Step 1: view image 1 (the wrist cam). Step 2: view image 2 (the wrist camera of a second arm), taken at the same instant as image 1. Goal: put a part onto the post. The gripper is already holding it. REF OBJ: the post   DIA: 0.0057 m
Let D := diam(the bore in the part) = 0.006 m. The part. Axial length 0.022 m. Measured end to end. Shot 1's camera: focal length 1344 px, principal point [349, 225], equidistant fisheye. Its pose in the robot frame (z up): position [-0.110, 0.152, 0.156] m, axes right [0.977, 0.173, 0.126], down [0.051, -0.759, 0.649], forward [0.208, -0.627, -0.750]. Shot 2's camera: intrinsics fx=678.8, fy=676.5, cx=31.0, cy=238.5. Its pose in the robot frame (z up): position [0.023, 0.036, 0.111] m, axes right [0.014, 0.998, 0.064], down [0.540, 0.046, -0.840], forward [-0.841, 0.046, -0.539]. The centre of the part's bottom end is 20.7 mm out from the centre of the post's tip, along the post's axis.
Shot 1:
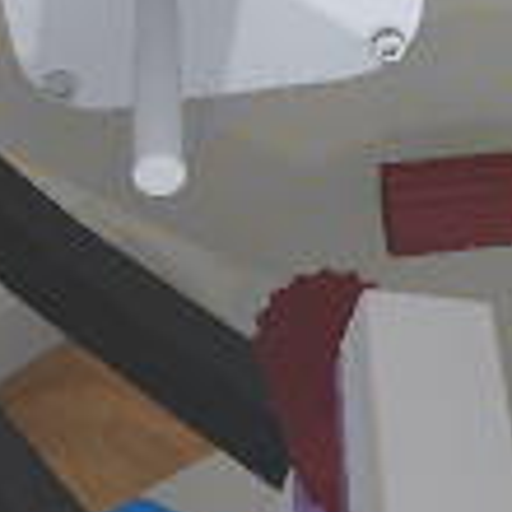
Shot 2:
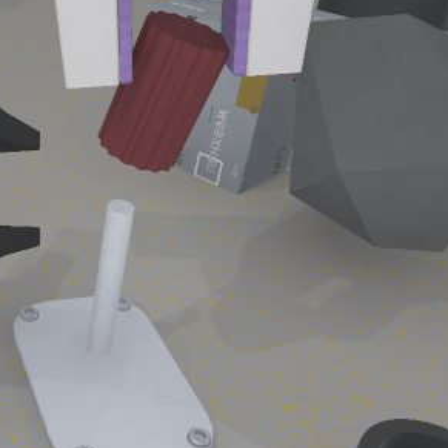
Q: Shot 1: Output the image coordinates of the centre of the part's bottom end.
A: [322, 329]
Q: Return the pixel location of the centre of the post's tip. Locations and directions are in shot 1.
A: [159, 175]
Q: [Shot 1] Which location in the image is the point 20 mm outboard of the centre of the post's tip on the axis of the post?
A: [163, 302]
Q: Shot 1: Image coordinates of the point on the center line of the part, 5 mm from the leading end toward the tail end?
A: [333, 356]
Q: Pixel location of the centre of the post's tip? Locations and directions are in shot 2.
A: [121, 206]
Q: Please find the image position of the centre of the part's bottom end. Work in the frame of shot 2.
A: [136, 149]
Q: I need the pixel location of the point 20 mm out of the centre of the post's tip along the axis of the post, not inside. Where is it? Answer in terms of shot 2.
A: [134, 117]
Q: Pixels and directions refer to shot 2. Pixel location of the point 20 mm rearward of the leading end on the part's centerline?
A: [184, 42]
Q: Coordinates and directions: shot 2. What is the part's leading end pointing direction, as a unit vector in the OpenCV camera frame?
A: [-0.29, 0.76, 0.58]
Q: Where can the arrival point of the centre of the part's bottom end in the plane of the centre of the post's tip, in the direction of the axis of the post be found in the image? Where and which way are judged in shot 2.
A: [120, 247]
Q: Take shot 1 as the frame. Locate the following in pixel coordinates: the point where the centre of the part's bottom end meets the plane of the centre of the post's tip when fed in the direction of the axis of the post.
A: [301, 198]
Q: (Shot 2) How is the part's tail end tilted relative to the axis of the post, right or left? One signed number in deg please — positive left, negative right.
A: -14
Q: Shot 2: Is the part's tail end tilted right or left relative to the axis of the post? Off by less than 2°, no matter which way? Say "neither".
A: Right
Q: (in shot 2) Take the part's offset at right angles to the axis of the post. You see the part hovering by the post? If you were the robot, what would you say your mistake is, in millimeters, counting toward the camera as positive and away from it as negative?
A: +16.2 mm
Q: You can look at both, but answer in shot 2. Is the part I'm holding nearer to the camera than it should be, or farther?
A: It's nearer than it should be.
